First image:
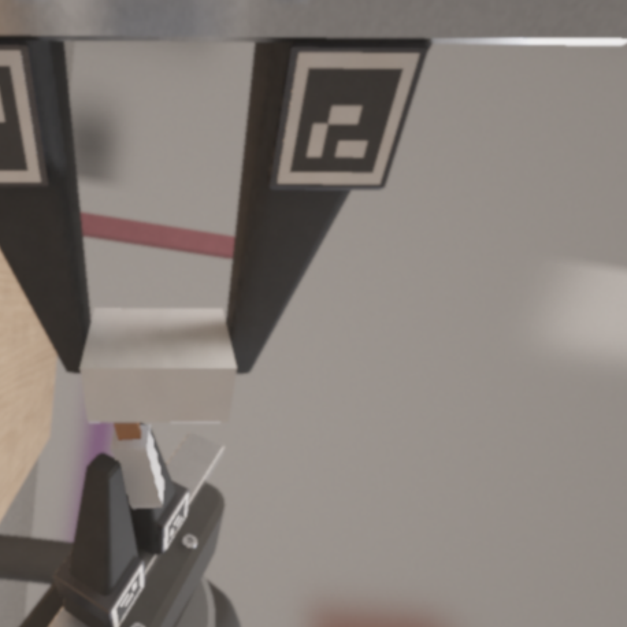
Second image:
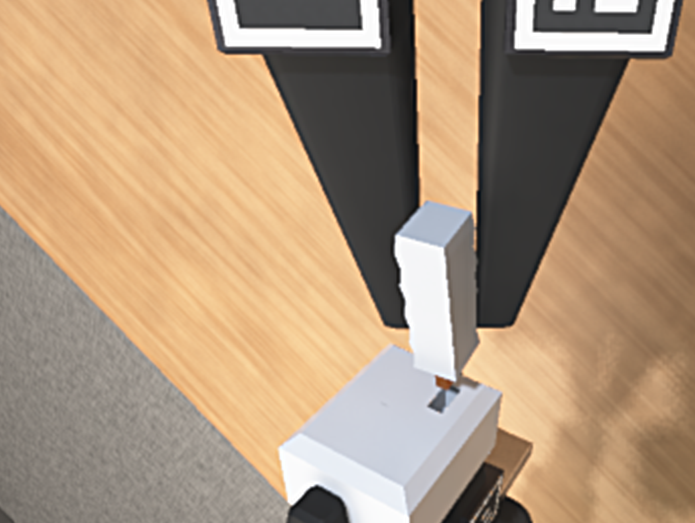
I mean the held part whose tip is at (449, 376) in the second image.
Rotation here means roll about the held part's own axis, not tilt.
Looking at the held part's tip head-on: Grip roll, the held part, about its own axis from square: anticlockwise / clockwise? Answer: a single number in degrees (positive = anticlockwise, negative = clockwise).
27

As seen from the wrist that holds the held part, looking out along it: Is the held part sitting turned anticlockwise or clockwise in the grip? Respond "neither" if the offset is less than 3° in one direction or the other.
clockwise

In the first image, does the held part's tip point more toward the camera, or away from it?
toward

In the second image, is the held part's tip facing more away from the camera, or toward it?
away
